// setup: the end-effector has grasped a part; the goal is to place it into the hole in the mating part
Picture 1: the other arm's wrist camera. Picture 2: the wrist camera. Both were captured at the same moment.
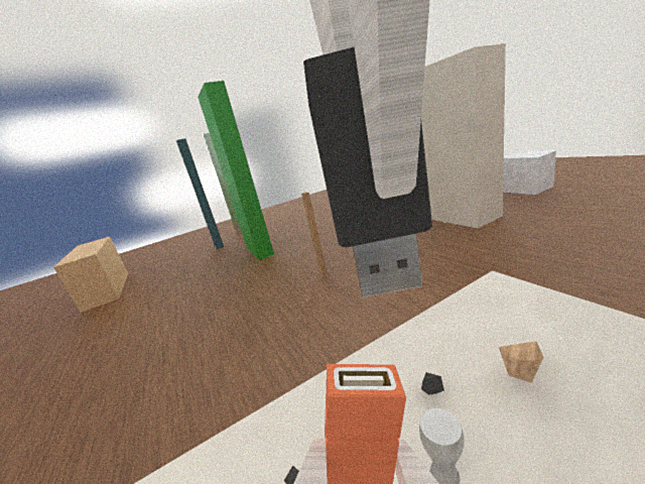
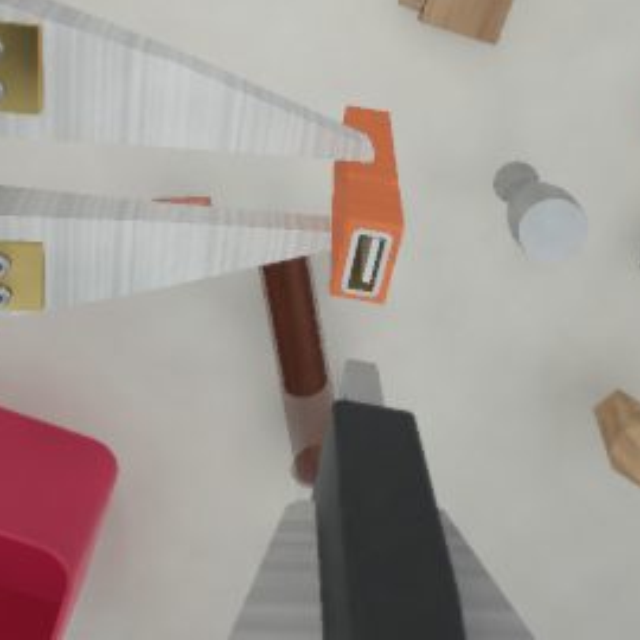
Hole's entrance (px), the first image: (364, 378)
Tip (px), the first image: (390, 287)
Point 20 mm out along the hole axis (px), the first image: (370, 305)
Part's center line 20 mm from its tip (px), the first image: (374, 190)
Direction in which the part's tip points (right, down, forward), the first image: [0.22, 0.93, 0.30]
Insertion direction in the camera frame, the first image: [-0.02, 0.94, 0.33]
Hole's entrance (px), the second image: (366, 263)
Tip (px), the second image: (353, 397)
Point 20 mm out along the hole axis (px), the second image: (370, 352)
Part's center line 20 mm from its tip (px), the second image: (367, 512)
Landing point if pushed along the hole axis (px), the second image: (351, 275)
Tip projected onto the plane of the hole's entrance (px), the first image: (379, 385)

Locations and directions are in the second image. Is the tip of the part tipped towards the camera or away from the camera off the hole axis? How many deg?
13° away

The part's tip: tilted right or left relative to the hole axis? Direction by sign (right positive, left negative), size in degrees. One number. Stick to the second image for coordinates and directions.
-4

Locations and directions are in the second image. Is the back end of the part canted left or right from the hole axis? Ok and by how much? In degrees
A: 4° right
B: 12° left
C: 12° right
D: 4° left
A

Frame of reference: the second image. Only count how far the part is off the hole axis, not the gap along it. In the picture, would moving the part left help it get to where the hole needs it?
No

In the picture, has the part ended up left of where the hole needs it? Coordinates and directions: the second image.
Yes

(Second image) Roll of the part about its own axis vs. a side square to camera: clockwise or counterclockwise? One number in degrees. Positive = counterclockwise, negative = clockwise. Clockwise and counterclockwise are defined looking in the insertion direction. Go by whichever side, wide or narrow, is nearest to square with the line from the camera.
-18

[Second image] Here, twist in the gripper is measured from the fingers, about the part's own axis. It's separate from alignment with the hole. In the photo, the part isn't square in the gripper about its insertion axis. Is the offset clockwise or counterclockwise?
Clockwise

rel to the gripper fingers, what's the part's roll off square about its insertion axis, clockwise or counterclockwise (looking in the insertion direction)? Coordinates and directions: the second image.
clockwise

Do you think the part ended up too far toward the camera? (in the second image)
No
